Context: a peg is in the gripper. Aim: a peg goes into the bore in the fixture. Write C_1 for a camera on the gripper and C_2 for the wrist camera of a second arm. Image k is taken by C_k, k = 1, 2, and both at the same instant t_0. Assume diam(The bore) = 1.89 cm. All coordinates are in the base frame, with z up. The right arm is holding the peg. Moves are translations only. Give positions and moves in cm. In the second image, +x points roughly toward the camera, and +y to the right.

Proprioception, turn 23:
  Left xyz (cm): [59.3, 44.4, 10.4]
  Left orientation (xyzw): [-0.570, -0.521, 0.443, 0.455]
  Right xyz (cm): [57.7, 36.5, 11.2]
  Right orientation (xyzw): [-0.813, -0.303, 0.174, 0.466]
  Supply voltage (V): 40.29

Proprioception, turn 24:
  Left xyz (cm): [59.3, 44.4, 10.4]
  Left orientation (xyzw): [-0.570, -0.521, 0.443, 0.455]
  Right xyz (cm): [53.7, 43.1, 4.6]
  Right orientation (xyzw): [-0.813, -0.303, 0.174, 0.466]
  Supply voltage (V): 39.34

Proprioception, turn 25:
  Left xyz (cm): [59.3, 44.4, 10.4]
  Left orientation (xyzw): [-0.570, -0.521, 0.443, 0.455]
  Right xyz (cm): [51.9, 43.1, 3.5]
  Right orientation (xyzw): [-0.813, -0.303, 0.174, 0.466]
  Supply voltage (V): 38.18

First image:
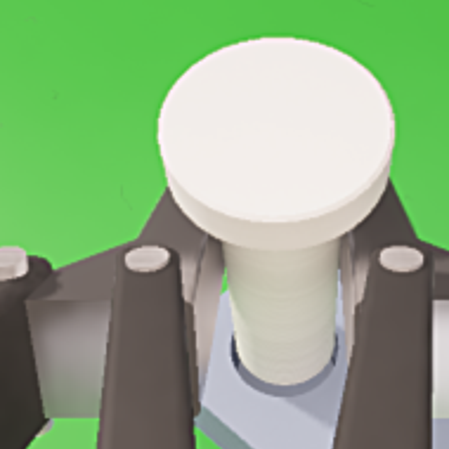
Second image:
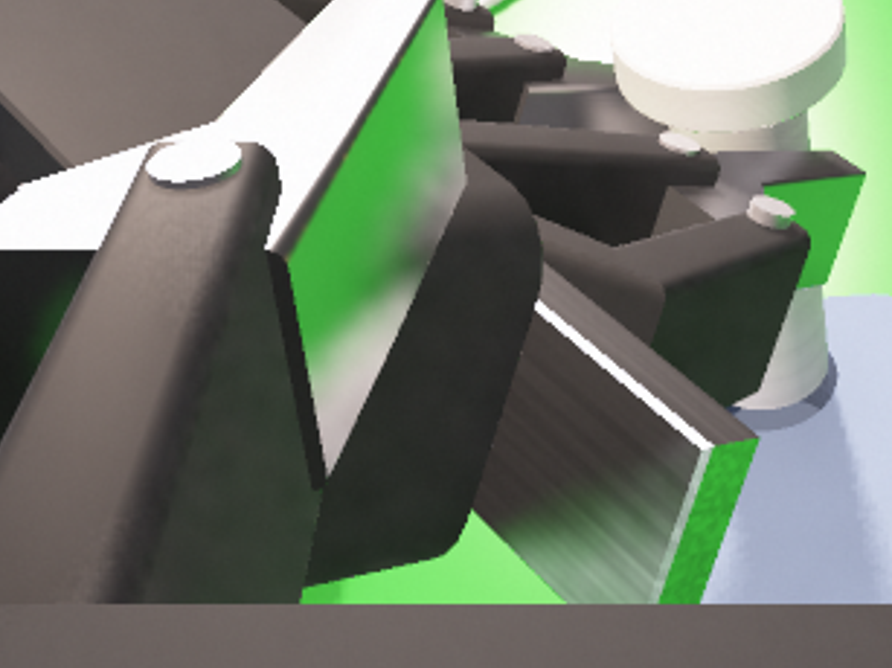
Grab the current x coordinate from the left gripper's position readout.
59.3
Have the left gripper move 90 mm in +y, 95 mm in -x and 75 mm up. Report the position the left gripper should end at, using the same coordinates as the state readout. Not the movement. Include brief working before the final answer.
Now at [59.3, 44.4, 10.4]
Move by [-9.5, 9.0, 7.5]
x: 59.3 - 9.5 = 49.8
y: 44.4 + 9.0 = 53.4
z: 10.4 + 7.5 = 17.9
Answer: [49.8, 53.4, 17.9]
